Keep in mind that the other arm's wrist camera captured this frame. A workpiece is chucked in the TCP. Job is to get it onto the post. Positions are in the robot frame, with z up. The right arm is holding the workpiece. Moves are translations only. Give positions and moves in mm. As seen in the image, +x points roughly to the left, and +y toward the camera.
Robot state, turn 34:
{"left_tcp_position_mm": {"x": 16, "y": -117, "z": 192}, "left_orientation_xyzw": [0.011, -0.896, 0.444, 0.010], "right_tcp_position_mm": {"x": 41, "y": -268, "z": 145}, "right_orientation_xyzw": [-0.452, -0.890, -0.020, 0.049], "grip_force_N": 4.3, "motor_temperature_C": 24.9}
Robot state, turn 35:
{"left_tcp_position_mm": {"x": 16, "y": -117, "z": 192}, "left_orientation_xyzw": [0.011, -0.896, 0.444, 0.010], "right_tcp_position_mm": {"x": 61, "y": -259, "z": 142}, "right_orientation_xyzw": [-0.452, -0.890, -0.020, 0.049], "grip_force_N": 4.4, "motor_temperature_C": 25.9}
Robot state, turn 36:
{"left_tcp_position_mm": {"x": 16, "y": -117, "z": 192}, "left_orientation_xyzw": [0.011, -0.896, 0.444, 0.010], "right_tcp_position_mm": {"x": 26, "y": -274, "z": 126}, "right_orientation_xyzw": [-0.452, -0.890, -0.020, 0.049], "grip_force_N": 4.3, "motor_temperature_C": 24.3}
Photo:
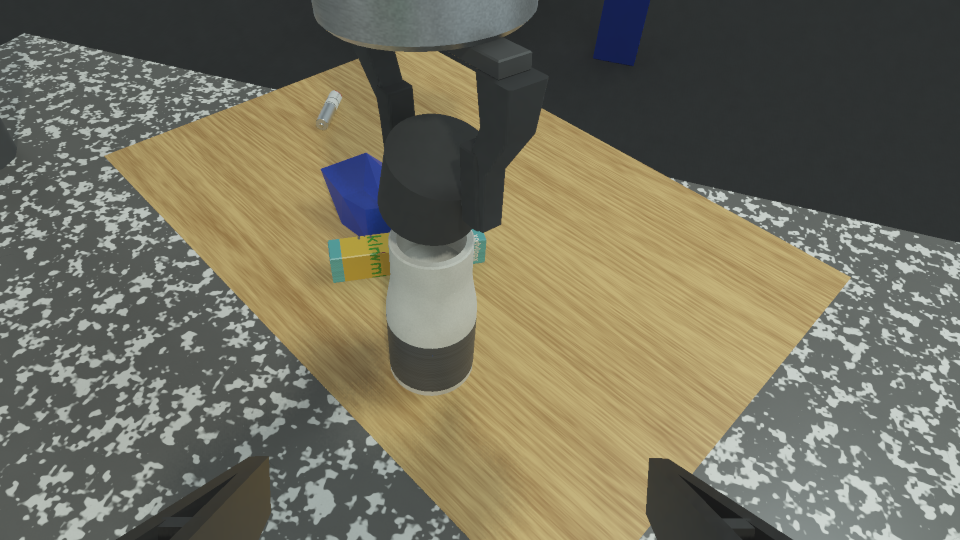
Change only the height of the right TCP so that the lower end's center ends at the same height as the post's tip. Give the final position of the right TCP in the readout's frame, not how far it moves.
{"x": 26, "y": -274, "z": 106}
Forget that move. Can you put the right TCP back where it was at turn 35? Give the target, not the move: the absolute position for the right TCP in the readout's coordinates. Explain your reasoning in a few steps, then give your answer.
Now at {"x": 26, "y": -274, "z": 126}
Move by {"x": 35, "y": 15, "z": 16}
x: 26 + 35 = 61
y: -274 + 15 = -259
z: 126 + 16 = 142
=> {"x": 61, "y": -259, "z": 142}
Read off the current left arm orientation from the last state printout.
[0.011, -0.896, 0.444, 0.010]
